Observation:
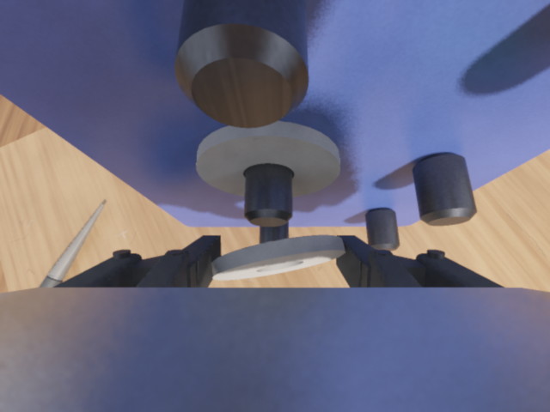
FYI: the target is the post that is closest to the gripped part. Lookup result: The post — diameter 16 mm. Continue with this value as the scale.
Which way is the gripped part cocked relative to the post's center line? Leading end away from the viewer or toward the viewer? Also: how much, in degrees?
away, 1°
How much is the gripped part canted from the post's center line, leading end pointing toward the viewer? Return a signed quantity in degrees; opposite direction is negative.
-1
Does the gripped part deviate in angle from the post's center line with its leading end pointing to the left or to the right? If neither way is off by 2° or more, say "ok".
left
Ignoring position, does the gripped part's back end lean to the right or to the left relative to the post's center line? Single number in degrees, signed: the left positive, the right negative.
-11
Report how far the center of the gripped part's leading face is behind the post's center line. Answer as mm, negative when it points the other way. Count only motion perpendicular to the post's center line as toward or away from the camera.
15.1
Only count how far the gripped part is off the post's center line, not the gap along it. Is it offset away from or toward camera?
Away
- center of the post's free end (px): [268, 222]
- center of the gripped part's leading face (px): [277, 253]
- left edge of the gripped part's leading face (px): [212, 265]
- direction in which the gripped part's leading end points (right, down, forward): [-0.19, -0.93, 0.31]
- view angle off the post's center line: 75°
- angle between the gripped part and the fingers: 63°
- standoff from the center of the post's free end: 7.9 mm
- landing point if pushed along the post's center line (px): [277, 232]
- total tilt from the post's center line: 11°
